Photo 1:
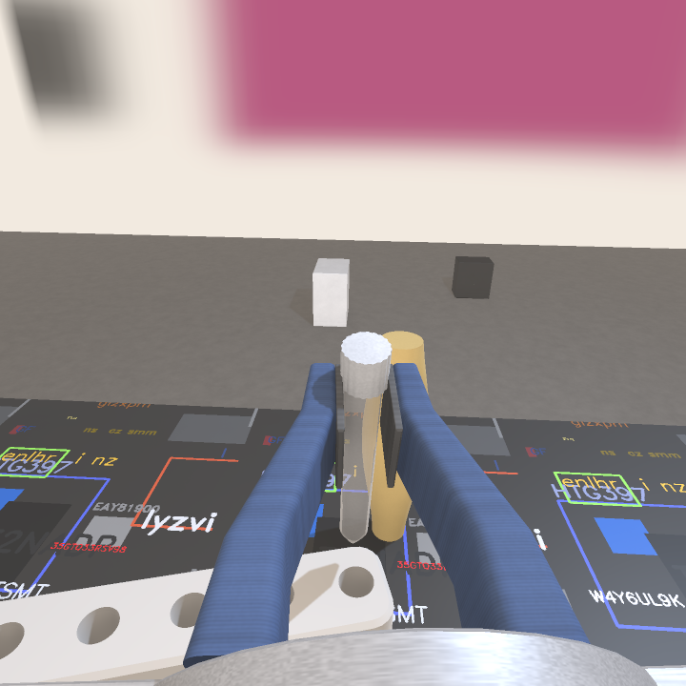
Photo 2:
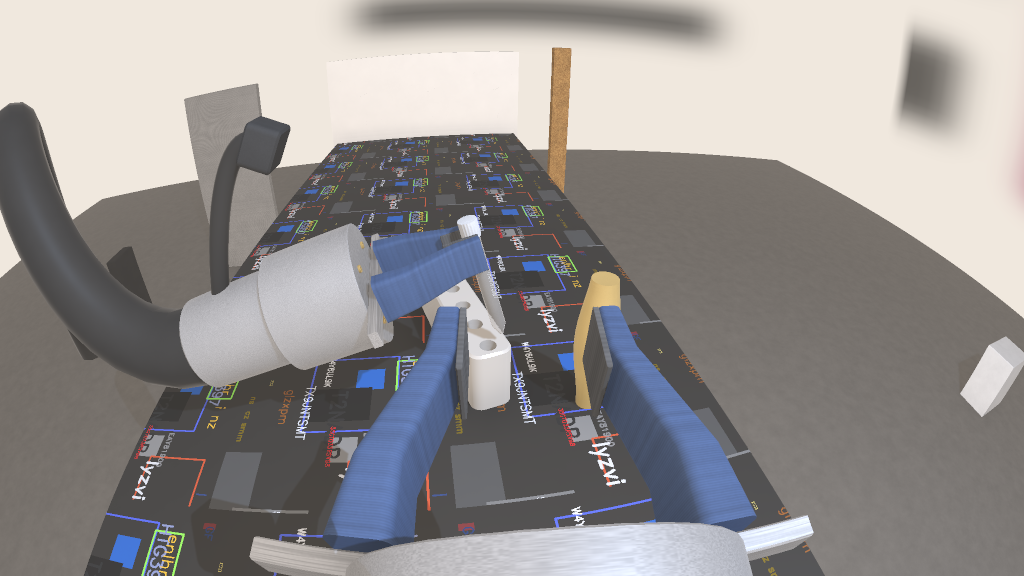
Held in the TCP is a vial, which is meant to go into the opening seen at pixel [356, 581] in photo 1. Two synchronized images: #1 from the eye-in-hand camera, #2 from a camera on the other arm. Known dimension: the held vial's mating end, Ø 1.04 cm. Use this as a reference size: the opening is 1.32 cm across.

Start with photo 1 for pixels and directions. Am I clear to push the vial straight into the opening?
Not yet. Swing the vial's top 14° away from the viewer, pivoting on its tip. Move the vial 1.8 mm to the right and 10.6 mm toward the viewer. Then guide it straight in.
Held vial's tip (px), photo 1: (352, 540)
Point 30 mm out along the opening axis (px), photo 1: (358, 521)
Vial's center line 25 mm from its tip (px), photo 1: (355, 503)
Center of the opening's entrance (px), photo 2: (488, 345)
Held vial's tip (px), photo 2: (501, 332)
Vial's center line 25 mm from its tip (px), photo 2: (493, 307)
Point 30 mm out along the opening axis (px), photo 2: (487, 312)
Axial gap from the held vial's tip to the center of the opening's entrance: 9.3 mm
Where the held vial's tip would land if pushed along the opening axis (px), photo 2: (501, 342)
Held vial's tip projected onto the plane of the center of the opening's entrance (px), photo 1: (352, 557)
